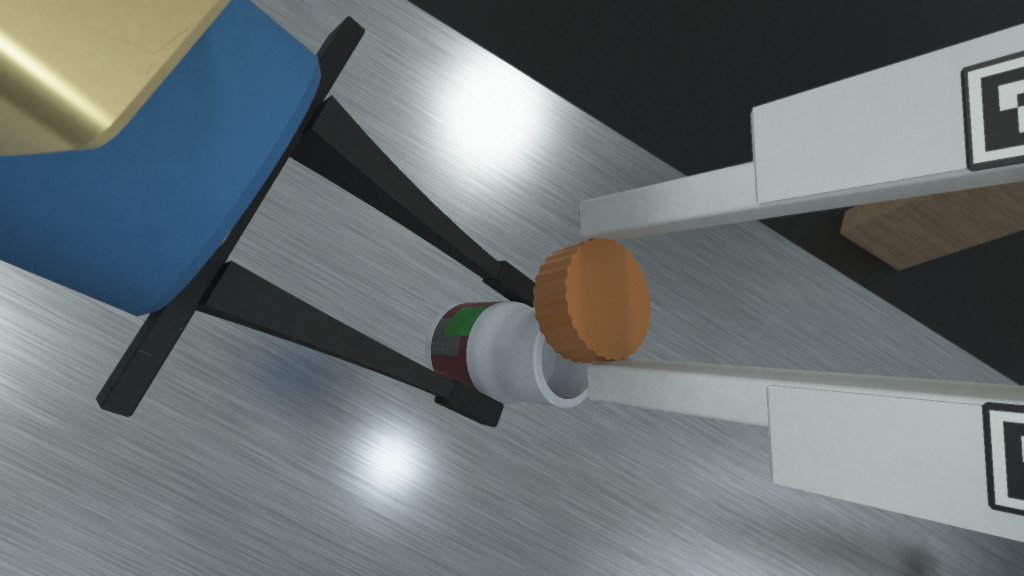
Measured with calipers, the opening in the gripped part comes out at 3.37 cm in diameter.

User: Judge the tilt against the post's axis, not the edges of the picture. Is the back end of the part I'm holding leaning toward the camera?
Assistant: Yes.
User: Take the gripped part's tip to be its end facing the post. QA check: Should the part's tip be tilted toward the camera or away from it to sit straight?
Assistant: The tip should be tilted 5° toward the camera.
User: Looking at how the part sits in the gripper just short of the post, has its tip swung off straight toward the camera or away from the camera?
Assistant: Its tip has swung 5° away from the camera.
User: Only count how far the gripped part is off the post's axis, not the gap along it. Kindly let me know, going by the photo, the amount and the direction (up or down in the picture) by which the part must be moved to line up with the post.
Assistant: Down, 17.0 mm
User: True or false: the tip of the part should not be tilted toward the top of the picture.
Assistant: False
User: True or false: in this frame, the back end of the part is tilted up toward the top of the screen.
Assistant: True
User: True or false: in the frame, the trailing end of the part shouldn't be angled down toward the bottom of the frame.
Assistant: False
